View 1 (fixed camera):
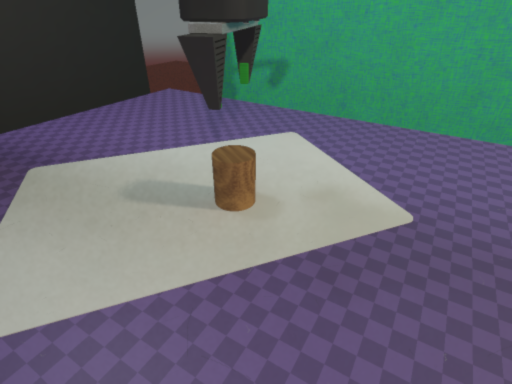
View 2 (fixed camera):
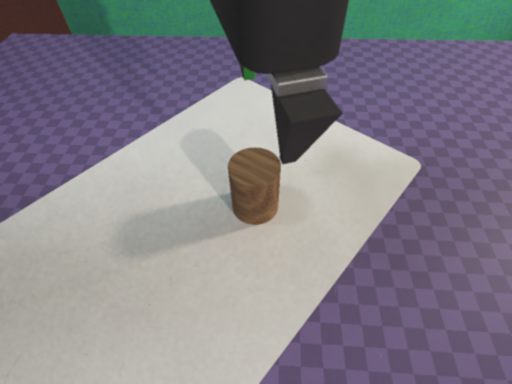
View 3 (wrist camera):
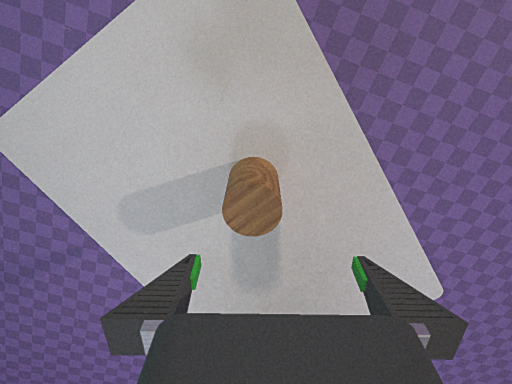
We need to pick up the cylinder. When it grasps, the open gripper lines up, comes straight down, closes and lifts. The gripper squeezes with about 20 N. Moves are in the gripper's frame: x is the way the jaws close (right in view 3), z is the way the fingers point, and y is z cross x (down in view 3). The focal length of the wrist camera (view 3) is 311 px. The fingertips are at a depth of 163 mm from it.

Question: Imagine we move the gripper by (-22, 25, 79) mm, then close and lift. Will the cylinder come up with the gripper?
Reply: No.

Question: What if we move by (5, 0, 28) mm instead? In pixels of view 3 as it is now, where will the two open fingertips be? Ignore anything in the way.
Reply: (217, 230) and (348, 232)

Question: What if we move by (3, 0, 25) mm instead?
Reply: (214, 233) and (346, 234)

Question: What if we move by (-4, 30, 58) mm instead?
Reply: (212, 241) and (320, 243)

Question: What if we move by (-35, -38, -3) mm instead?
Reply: (118, 198) and (289, 200)
